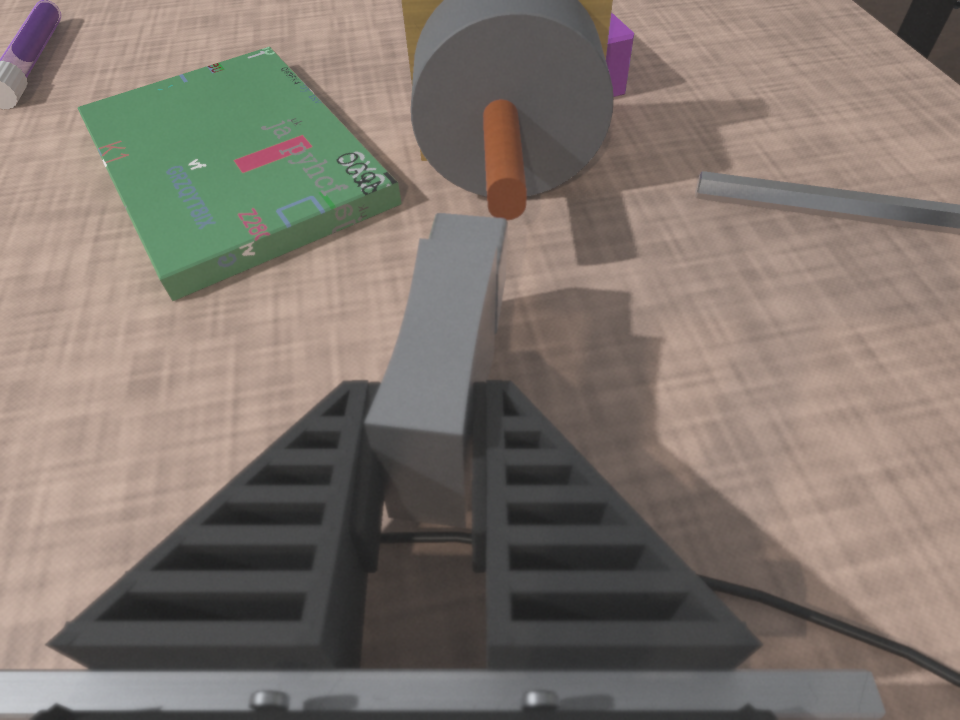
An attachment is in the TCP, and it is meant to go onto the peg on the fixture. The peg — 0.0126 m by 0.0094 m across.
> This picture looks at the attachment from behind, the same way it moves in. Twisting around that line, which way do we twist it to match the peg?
Counterclockwise.
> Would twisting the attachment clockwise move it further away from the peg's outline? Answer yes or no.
Yes
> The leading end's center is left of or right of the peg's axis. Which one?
Left
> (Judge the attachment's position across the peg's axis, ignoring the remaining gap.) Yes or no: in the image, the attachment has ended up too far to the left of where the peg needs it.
Yes
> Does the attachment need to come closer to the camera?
Yes.
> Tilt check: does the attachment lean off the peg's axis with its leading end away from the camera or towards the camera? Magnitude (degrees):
Away, 1 degree
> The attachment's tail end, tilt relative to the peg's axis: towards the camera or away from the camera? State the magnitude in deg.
Towards, 1 degree
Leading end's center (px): [471, 248]
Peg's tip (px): [506, 199]
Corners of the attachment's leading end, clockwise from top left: [434, 211], [508, 217], [505, 282], [439, 275]
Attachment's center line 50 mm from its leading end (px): [432, 427]
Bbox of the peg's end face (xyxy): [487, 178, 526, 220]
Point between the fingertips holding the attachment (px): [430, 407]
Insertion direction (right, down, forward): [-0.02, -0.79, 0.62]
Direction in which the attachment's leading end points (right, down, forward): [0.14, -0.77, 0.62]
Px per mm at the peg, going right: 4.2
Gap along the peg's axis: 11.5 mm
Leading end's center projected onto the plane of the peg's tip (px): [471, 216]
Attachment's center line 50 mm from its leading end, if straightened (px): [476, 431]
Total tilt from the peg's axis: 9 degrees
